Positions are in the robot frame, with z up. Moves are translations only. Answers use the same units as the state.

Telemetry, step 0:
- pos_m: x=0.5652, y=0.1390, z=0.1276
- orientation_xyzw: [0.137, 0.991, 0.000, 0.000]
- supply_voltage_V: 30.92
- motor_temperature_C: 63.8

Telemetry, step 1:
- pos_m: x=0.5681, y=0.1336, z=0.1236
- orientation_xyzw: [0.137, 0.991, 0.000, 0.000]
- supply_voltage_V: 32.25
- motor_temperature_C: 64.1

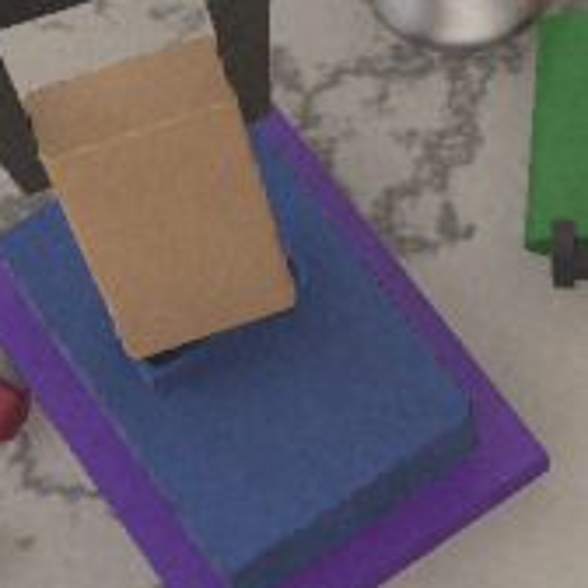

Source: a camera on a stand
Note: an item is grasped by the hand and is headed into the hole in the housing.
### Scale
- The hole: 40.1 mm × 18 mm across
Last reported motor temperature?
64.1 C

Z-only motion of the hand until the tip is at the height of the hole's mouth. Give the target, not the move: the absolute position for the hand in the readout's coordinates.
x=0.5681, y=0.1336, z=0.1133
